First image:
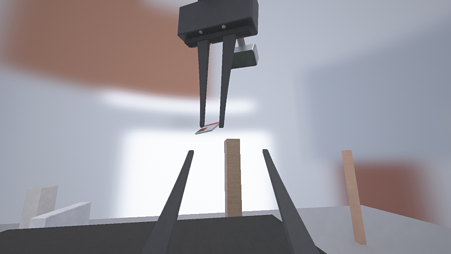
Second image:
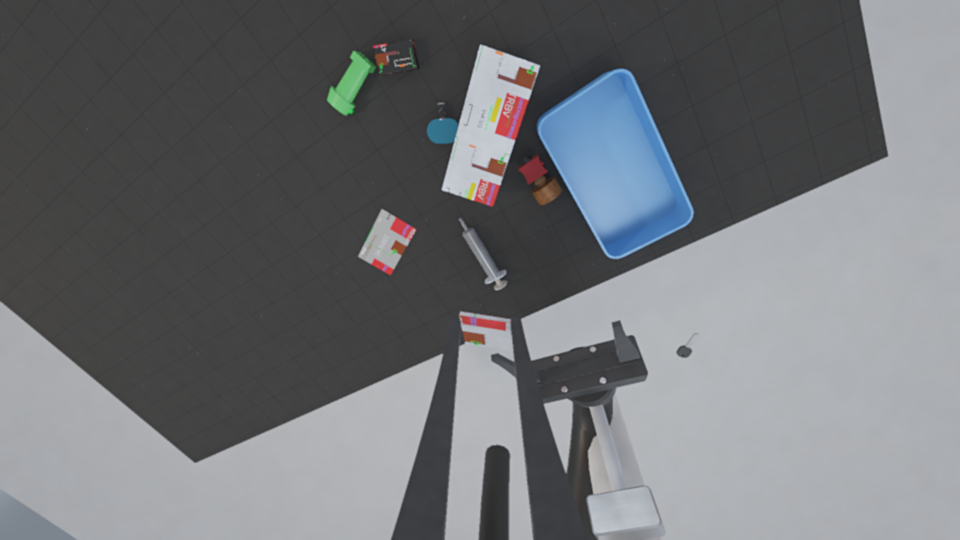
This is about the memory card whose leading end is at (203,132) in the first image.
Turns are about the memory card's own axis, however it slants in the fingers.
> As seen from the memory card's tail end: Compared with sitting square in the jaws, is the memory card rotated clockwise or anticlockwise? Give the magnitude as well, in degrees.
clockwise, 12°

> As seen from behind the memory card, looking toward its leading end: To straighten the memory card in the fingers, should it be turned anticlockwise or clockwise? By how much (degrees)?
anticlockwise, 12°

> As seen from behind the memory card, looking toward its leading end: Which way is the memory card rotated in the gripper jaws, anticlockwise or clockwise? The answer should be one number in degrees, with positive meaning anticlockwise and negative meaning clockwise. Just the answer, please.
-12
